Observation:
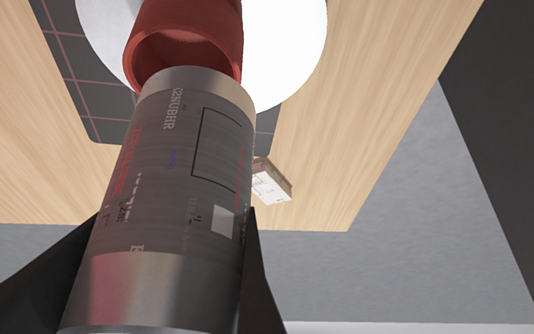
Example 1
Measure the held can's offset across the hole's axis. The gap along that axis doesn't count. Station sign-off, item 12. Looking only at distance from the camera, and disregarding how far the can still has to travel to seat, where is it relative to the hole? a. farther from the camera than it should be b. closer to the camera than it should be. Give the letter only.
b
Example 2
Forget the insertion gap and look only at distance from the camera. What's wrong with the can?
Too close to the camera.
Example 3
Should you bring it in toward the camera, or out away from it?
Out away from it
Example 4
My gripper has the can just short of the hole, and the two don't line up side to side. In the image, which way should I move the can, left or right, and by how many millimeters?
Left, 13.1 mm
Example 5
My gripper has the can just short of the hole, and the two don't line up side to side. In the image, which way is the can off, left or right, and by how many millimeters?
Right, 13.1 mm
